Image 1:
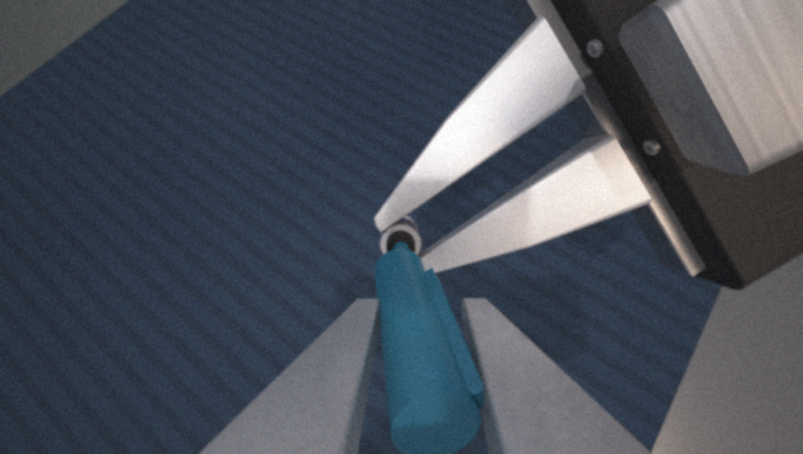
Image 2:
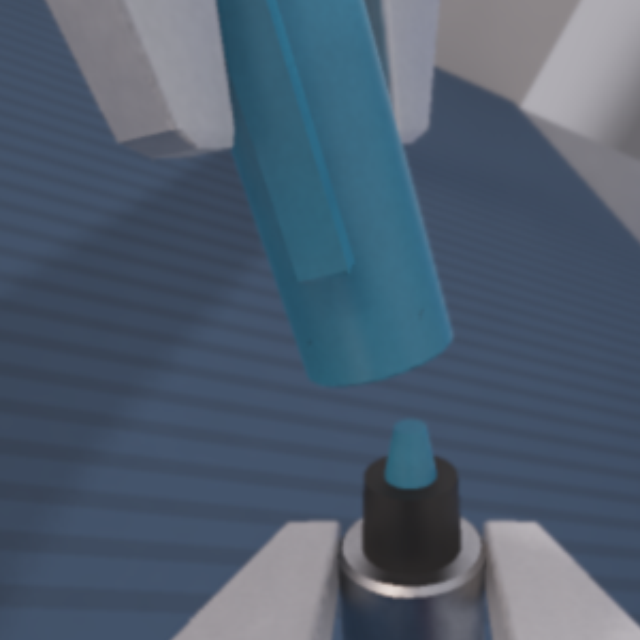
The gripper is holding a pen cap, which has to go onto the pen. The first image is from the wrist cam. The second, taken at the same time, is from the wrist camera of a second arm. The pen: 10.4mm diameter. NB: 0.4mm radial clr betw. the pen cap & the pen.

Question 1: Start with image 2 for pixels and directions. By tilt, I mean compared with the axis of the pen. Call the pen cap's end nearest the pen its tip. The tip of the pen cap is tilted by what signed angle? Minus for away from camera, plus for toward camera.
+3°
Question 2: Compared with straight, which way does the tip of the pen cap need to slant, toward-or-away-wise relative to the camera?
Away from the camera
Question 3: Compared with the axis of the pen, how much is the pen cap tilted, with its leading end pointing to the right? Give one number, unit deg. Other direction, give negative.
14
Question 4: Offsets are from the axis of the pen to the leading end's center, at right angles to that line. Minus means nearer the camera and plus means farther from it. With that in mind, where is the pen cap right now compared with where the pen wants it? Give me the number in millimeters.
+3 mm
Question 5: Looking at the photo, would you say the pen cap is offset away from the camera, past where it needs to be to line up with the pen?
Yes
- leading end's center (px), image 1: (399,270)
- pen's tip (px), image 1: (401,253)
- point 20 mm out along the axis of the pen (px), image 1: (402,270)
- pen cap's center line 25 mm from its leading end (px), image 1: (411,323)
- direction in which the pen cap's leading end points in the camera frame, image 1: [-0.15, -0.37, 0.92]
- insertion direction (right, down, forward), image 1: [-0.04, -0.14, 0.99]
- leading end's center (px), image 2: (380,356)
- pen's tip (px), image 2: (410,426)
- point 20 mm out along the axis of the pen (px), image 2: (406,219)
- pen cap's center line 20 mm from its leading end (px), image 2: (318,149)
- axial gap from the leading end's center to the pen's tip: 6 mm
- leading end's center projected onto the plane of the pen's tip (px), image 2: (382,414)
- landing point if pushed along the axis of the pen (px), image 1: (399,264)
